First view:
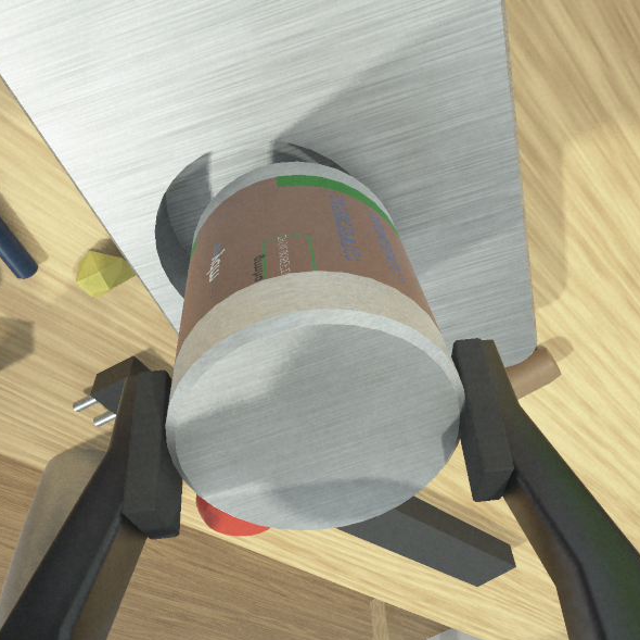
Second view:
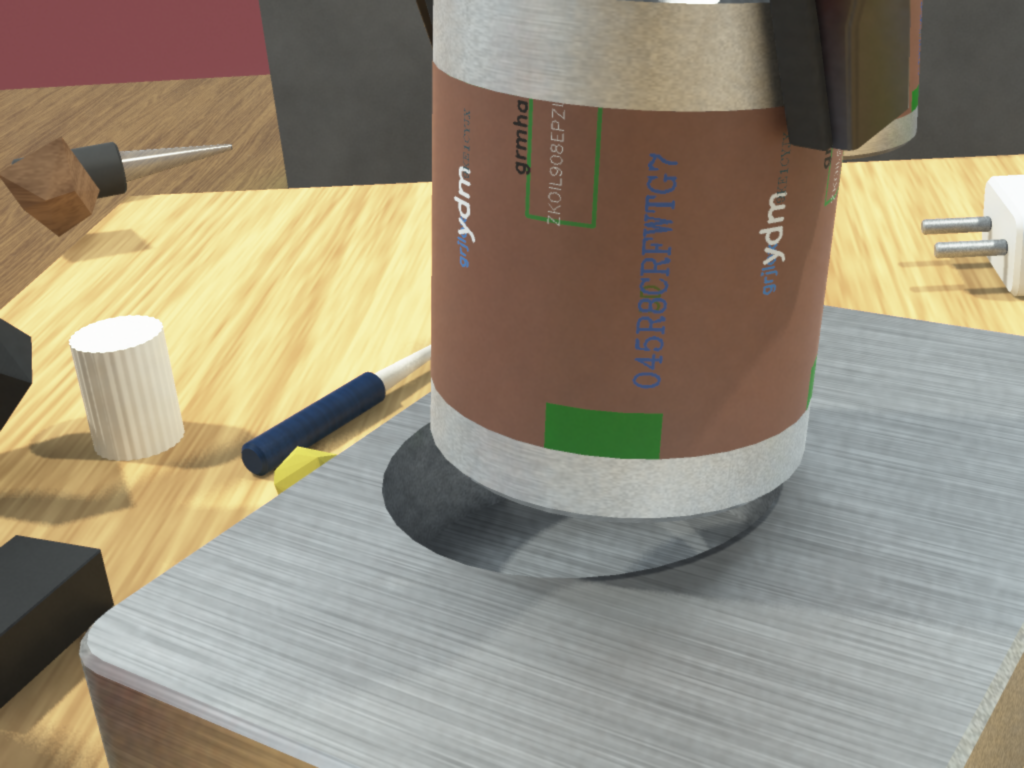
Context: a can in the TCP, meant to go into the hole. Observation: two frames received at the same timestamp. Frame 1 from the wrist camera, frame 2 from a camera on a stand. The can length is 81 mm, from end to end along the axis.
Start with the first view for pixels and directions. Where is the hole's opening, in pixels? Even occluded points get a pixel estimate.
[272, 250]

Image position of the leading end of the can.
[298, 262]

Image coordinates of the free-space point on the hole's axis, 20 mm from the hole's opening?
[271, 287]

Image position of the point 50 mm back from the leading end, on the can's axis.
[311, 355]

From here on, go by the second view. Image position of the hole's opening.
[581, 465]

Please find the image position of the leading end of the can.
[615, 435]

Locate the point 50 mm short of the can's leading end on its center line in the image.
[634, 156]

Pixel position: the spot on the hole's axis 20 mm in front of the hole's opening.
[574, 366]

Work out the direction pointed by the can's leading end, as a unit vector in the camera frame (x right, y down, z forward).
[-0.03, 0.91, 0.41]

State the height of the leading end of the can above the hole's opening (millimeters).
8.8 mm

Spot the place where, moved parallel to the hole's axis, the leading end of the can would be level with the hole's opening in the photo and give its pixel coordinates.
[618, 479]

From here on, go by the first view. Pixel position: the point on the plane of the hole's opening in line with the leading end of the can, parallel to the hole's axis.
[298, 247]

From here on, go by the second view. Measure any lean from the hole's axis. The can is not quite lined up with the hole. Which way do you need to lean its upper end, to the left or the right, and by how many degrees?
To the left, 6°

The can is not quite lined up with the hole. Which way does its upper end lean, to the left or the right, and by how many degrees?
To the right, 6°

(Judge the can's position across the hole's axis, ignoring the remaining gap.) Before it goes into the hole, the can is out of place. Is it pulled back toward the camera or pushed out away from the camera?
Pulled back

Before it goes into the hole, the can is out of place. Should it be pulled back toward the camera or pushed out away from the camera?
Pushed out

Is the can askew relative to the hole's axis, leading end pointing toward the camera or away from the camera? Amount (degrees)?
Toward, 1°

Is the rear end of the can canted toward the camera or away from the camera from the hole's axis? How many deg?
Away, 1°
